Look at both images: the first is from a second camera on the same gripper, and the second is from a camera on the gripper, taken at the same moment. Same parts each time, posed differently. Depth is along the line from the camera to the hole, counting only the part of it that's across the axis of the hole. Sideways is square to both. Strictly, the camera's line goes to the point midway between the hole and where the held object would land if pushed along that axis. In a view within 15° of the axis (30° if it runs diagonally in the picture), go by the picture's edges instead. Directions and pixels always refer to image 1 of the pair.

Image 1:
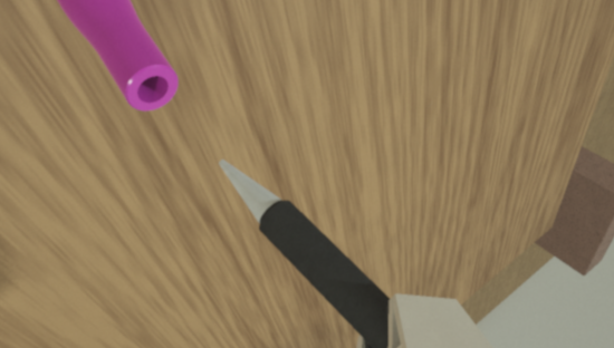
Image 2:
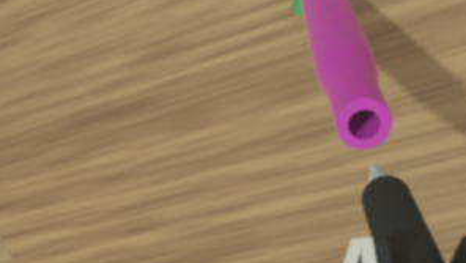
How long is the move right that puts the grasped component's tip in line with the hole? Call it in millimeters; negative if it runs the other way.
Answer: -3.7

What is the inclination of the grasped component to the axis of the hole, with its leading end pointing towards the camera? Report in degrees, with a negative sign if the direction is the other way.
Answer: 3

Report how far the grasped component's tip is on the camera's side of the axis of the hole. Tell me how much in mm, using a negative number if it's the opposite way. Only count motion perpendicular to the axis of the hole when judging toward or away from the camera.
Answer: 0.0
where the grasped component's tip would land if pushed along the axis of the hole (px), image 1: (166, 81)

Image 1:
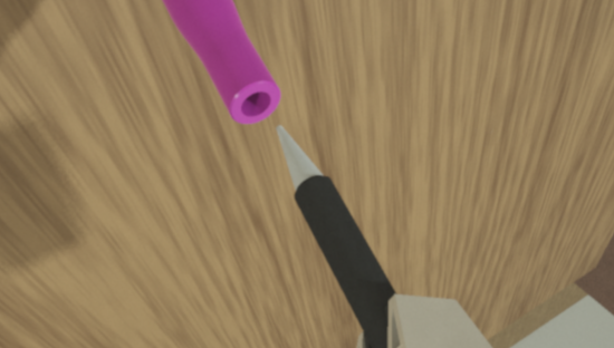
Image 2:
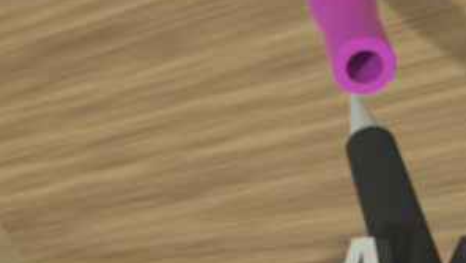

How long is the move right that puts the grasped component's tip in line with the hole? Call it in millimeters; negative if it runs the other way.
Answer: -1.9

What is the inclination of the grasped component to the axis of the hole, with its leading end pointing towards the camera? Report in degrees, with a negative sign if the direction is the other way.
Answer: 1

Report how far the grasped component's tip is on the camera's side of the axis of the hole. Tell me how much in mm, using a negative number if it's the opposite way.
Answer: 3.2
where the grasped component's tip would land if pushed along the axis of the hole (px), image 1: (258, 92)

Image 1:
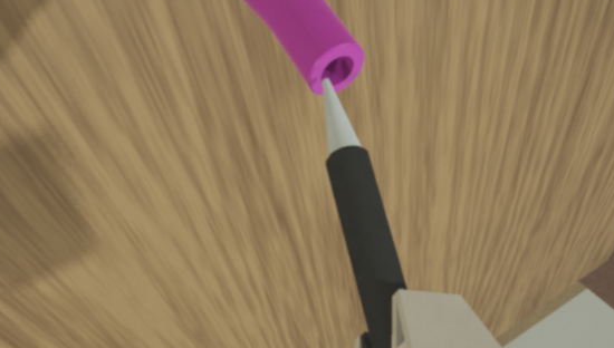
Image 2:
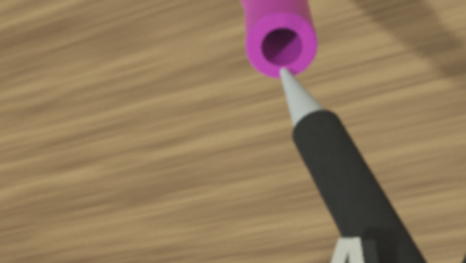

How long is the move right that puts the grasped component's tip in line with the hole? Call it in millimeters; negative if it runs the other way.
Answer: 2.9

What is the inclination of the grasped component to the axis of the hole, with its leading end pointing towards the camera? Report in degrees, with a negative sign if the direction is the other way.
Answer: 5

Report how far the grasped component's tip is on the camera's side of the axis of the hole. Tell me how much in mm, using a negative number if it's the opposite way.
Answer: 2.5
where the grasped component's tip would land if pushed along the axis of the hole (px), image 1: (321, 74)

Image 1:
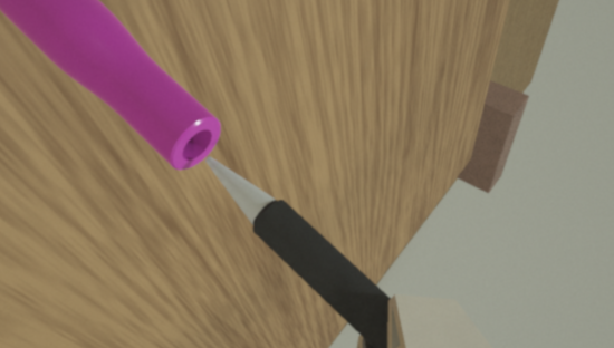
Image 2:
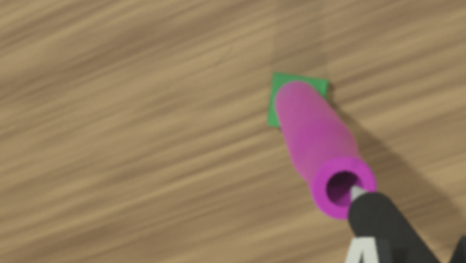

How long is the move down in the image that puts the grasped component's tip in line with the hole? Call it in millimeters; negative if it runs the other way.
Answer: -0.6

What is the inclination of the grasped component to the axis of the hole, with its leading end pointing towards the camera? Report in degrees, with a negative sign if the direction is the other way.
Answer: 0

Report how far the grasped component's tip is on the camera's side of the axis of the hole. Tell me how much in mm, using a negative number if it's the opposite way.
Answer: -1.7
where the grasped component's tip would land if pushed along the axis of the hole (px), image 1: (198, 150)
